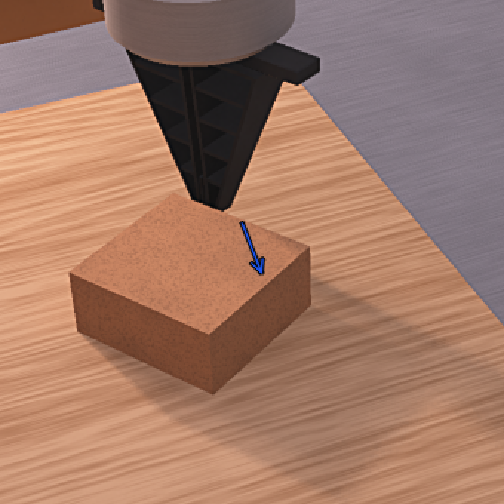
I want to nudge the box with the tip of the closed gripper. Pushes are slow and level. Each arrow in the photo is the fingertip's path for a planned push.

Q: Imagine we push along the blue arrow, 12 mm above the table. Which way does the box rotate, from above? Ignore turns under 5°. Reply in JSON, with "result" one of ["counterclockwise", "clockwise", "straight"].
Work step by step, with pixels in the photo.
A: The push goes from [241, 223] to [261, 272].
In the photo, it goes mostly down.
The center of mass is at [192, 289].
The push's line passes right of the center of mass.
Pushing down, right of the center of mass, turns it clockwise.
Answer: {"result": "clockwise"}
